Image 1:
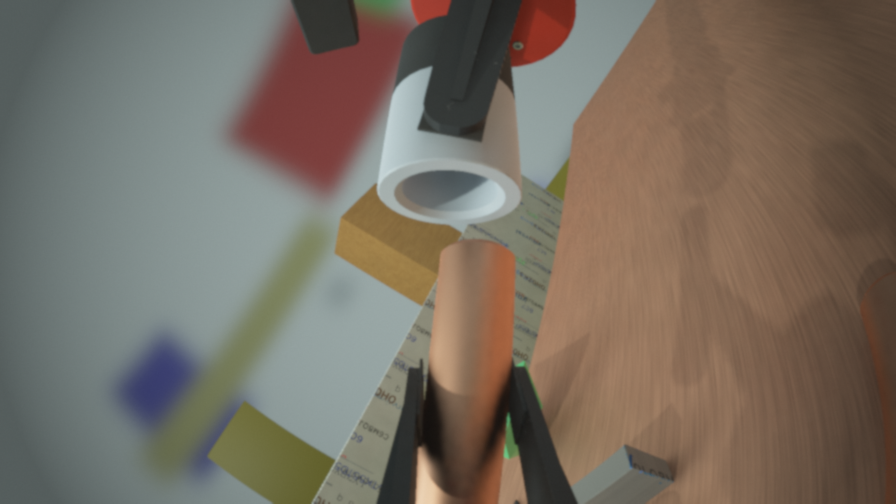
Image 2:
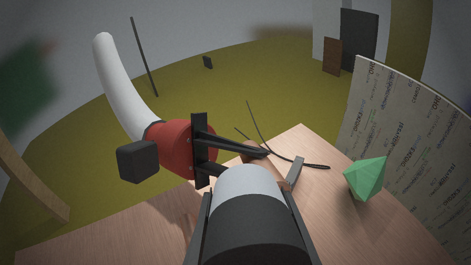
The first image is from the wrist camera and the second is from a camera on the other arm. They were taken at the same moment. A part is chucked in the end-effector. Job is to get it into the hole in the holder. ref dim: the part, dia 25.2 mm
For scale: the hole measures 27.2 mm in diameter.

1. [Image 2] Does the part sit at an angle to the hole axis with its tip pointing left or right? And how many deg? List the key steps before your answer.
Tip at [276, 197]
50 mm back along its center line: [258, 166]
If it were straight, that would be at [264, 168]
The difference has a component of 5.7 px left
At about 1.03 px/mm, that's 5.7 / 1.03 = 5.5 mm
Its tail end leans asin(5.5 / 50) = 6° that way, so its tip points right
Answer: Right, 6 degrees

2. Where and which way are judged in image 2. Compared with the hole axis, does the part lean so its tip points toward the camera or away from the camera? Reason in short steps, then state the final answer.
Tip at [276, 197]
50 mm back along its center line: [258, 166]
If it were straight, that would be at [264, 168]
The difference has a component of 4.1 px toward the camera
At about 0.92 px/mm, that's 4.1 / 0.92 = 4.5 mm
Its tail end leans asin(4.5 / 50) = 5° that way, so its tip points away from the camera
Answer: Away

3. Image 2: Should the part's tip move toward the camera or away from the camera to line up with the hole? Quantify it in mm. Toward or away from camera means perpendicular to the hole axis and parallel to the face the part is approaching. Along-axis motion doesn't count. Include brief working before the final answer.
Image 2: tip at [276, 197], hole at [245, 192]
Image 1: tip at [478, 253], hole at [449, 198]
Let g be the gap along the axis, d the offset away from image 2's camera, and s the offset to the right in image 2
s ≈ 19.0 mm
In image 2 it looks -7.1 mm out along the axis: 0.55 g - 0.83 d + 0.13 s = -7.1
In image 1 it looks 17.9 mm out along the axis: 0.9 g + 0.13 d + 0.42 s = 17.9
Solving: g = 8.5 mm, d = 17.2 mm
Answer: Toward, 17.2 mm
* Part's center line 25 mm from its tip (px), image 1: [473, 326]
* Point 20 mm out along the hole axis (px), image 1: [446, 267]
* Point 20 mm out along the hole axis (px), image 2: [243, 177]
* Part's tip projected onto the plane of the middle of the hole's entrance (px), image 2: [279, 204]
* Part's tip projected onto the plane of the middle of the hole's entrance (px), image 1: [478, 229]

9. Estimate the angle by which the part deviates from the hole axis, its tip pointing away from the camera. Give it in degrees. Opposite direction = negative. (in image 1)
8

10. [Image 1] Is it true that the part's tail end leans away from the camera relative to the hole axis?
No
